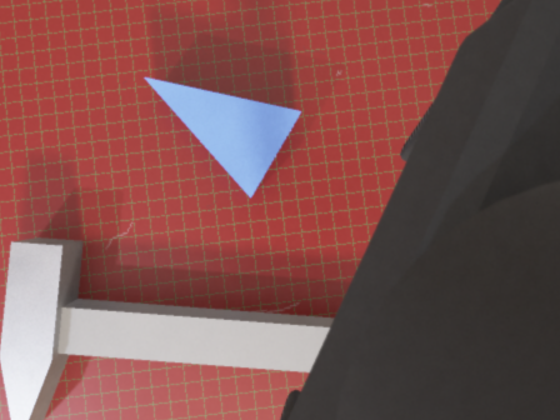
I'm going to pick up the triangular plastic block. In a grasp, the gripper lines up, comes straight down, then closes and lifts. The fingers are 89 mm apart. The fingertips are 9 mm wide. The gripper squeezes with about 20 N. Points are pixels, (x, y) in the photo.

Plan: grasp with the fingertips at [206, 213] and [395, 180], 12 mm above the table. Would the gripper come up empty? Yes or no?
Yes
